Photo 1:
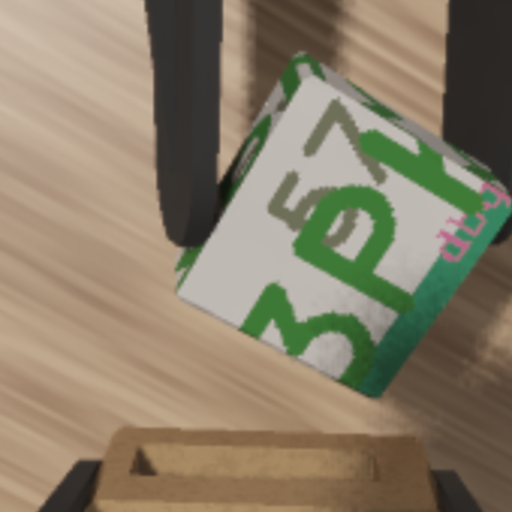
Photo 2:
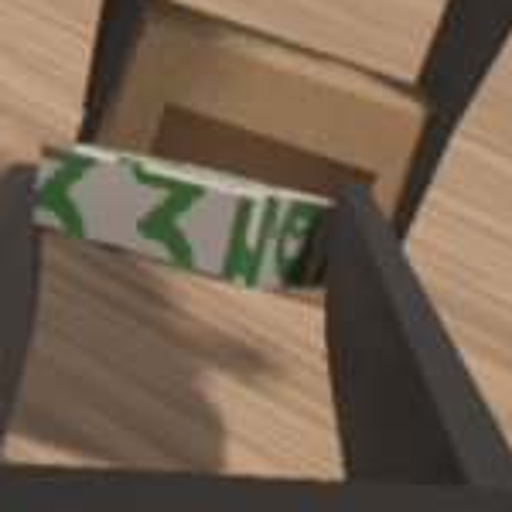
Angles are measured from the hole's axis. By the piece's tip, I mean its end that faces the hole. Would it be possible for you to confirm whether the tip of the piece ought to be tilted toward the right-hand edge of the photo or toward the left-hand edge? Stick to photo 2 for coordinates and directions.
It ought to be tilted toward the left-hand edge.

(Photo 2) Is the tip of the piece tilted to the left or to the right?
The tip is tilted to the right.

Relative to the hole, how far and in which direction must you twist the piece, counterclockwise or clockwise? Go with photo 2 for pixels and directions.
Twist it 9° clockwise.

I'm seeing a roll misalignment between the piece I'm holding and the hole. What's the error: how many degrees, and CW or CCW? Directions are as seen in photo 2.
9° CCW

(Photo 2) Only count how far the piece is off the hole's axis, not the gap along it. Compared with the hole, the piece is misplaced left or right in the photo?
Left

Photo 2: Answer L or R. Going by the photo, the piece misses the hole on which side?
L

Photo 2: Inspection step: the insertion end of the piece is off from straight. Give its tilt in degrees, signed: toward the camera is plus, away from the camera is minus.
-22°

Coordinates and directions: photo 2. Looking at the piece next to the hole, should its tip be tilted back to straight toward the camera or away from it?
Its tip should be tilted back toward the camera.

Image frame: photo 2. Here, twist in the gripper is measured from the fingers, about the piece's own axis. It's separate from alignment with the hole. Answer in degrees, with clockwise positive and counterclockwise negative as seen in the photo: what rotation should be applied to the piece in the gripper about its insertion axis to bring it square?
-11°
